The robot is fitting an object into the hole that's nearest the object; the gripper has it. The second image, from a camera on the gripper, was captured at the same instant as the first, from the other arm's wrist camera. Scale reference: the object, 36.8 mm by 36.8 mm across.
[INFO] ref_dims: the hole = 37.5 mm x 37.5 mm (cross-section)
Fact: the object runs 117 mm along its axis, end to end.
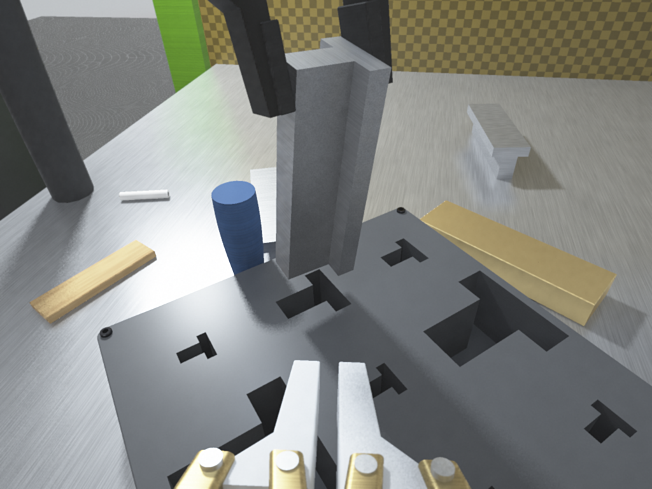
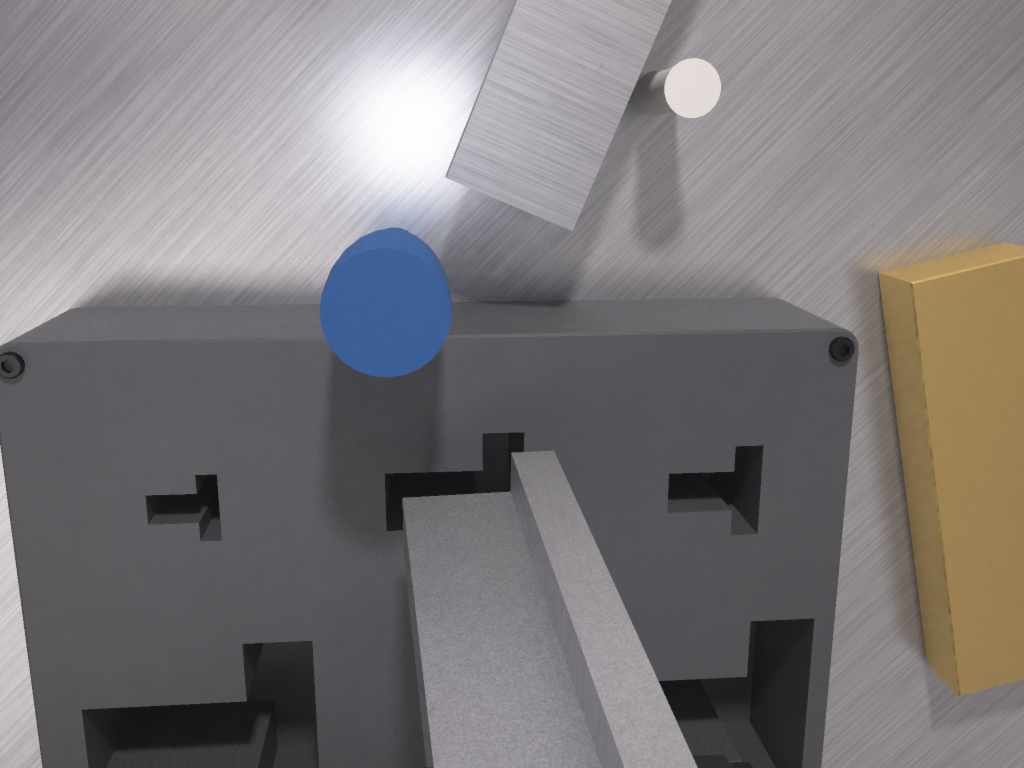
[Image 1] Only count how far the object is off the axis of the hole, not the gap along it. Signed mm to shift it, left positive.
2.4 mm
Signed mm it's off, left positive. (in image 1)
-2.4 mm
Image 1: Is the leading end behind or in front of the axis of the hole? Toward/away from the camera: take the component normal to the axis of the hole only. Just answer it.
Behind
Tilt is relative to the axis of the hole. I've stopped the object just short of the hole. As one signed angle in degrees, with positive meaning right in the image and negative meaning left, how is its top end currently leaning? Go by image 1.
6°
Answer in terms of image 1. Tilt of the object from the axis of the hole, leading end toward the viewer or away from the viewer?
Away
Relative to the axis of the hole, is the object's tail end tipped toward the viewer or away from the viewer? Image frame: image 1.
Toward
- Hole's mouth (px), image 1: [308, 297]
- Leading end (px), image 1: [310, 259]
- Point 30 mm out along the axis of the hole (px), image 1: [305, 260]
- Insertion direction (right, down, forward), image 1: [0.03, 0.78, 0.63]
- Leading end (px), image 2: [478, 522]
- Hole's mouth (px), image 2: [455, 500]
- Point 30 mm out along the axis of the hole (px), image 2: [460, 544]
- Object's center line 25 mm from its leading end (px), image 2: [492, 577]
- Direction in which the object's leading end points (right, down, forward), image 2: [-0.15, -0.37, 0.92]
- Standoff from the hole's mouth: 25.5 mm
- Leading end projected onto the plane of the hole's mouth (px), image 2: [472, 486]
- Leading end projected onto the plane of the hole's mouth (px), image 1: [312, 290]
